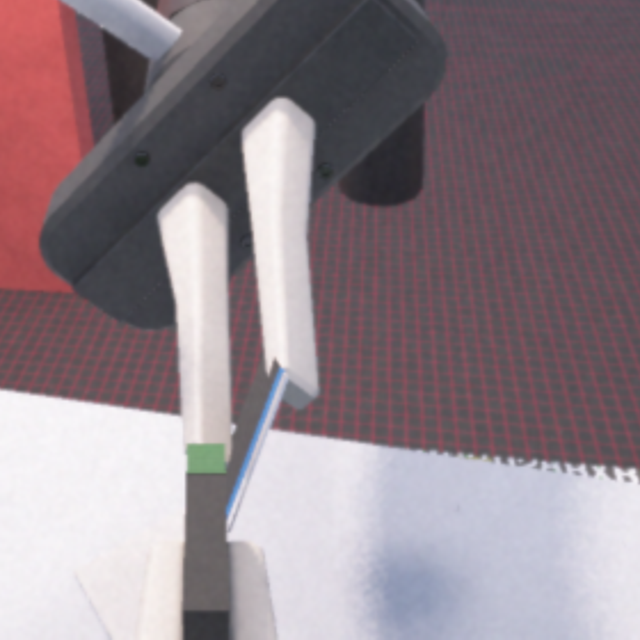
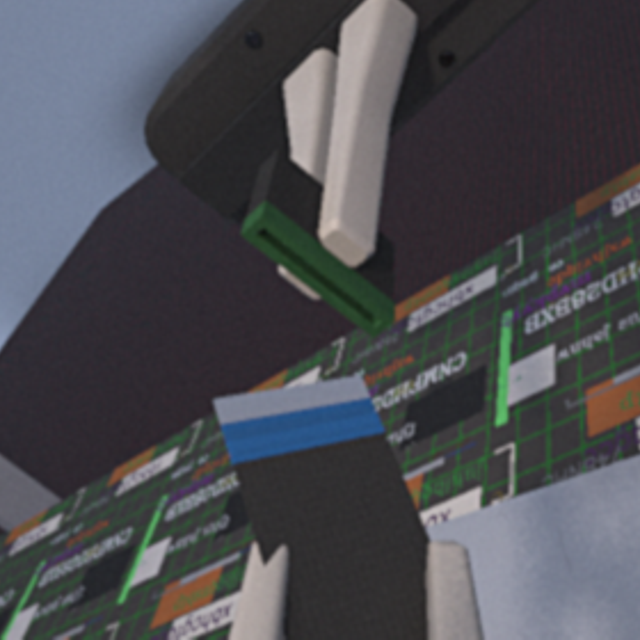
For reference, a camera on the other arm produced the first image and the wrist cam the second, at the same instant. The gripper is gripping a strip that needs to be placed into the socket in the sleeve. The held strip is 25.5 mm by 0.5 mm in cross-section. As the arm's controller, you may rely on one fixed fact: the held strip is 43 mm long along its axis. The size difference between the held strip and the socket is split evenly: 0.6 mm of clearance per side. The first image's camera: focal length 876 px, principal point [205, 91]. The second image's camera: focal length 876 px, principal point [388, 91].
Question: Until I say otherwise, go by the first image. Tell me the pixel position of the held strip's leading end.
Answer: [258, 453]

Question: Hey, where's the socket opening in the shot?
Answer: [205, 524]

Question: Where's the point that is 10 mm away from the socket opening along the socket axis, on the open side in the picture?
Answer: [205, 468]

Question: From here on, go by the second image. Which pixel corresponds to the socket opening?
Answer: [319, 279]

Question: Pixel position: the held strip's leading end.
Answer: [291, 387]

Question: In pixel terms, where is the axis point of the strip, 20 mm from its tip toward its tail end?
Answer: [337, 513]

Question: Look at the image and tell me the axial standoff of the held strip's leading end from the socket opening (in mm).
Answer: 16.3

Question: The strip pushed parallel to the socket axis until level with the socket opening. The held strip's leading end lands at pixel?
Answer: [300, 320]

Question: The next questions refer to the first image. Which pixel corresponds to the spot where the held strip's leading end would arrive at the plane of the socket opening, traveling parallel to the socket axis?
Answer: [264, 541]

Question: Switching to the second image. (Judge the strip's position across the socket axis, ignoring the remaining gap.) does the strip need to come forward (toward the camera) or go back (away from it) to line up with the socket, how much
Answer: forward, 8.9 mm

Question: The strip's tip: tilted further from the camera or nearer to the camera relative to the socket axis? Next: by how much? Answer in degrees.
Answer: 20.3° nearer

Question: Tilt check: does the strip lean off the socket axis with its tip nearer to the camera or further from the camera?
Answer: nearer

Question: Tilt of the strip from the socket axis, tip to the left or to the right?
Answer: left

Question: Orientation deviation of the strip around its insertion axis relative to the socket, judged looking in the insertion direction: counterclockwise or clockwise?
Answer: counterclockwise

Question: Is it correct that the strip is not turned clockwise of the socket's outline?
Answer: Yes

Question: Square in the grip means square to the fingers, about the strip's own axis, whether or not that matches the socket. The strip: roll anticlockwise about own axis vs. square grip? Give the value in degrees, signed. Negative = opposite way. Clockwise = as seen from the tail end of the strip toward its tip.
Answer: -24.7

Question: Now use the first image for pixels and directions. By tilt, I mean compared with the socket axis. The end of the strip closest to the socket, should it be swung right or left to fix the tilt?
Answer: It should be swung left.
